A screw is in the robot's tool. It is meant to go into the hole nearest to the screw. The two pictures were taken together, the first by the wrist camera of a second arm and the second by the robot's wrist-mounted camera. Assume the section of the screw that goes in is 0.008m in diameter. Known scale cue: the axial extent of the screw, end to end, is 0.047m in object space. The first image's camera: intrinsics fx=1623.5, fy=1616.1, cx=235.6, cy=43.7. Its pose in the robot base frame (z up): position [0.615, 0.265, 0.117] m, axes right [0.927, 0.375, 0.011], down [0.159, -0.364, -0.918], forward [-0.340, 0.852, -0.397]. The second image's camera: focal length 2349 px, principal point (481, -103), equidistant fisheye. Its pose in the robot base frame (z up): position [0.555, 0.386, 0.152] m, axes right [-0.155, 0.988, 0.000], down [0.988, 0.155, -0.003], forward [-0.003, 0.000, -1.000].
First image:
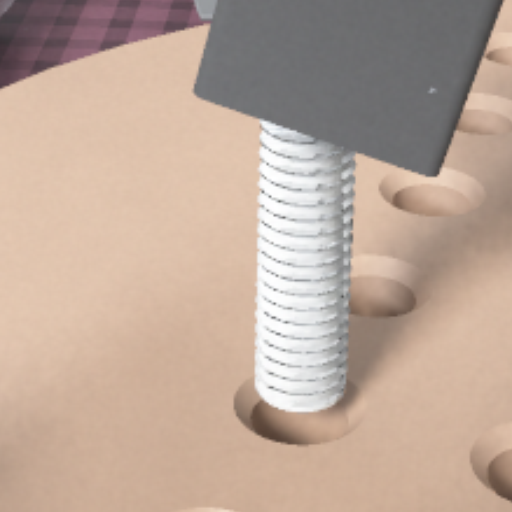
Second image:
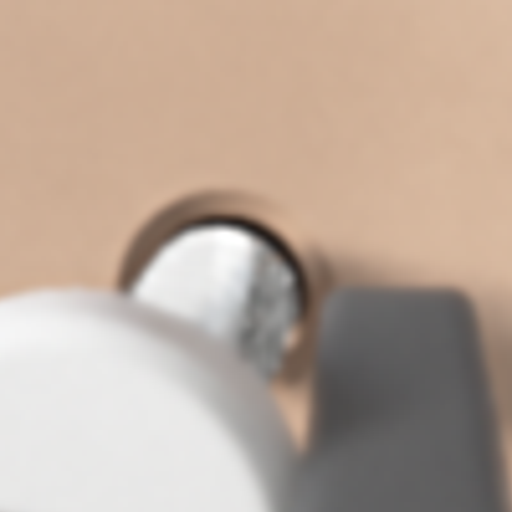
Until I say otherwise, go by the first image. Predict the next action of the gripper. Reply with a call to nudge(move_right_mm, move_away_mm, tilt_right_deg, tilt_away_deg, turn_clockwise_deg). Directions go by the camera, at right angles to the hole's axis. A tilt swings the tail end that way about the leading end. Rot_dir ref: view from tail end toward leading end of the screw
nudge(0.0, 0.0, 0, 0, 0)

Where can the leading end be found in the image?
(300, 387)

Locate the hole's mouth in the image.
(299, 404)

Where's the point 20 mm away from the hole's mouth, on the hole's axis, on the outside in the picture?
(306, 202)

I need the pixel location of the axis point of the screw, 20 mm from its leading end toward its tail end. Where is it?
(306, 183)

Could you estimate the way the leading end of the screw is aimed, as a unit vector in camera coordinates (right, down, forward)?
[-0.01, 0.92, 0.40]

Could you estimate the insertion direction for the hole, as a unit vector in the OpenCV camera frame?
[-0.01, 0.92, 0.40]

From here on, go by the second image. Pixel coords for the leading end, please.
(220, 304)

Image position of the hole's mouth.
(225, 298)

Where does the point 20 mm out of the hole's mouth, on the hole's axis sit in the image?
(175, 375)

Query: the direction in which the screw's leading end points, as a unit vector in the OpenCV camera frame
[0.00, 0.00, 1.00]

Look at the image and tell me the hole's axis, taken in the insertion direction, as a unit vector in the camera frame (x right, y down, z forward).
[0.00, 0.00, 1.00]

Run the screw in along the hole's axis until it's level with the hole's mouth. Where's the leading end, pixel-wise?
(224, 299)

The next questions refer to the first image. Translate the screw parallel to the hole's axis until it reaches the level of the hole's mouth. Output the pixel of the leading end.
(299, 404)

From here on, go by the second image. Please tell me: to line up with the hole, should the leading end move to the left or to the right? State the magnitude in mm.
0.0 mm
